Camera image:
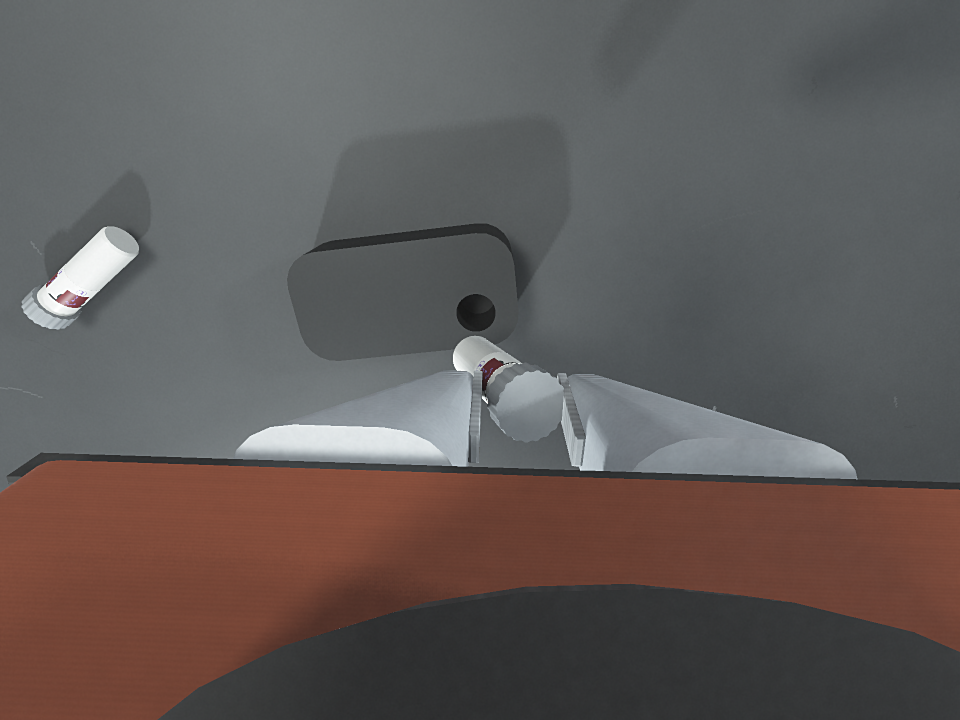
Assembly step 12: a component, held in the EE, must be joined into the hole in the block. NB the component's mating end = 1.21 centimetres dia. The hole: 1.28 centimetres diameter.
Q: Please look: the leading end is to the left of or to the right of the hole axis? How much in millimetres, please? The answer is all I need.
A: right, 0.4 mm
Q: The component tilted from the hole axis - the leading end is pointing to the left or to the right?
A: left
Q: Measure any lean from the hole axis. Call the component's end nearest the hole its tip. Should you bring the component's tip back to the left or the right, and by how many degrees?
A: The right, 16.9°
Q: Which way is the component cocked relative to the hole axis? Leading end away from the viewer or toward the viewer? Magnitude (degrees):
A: away, 10.6°
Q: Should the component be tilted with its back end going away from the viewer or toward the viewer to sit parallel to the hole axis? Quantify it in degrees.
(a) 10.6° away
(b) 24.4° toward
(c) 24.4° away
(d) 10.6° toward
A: a
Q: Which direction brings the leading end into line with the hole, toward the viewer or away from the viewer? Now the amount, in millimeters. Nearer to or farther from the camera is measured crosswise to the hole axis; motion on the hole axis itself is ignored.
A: toward, 4.5 mm
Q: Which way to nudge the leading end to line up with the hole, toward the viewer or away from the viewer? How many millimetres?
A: toward, 4.5 mm
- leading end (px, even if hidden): (473, 356)
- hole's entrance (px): (475, 313)
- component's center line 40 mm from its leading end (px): (525, 401)
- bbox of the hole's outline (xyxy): [456, 294, 495, 331]
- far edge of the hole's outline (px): (474, 331)
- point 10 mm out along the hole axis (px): (474, 323)
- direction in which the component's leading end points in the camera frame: [-0.28, -0.25, 0.93]
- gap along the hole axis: 25.2 mm
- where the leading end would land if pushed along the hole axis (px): (475, 326)
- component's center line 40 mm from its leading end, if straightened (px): (466, 431)
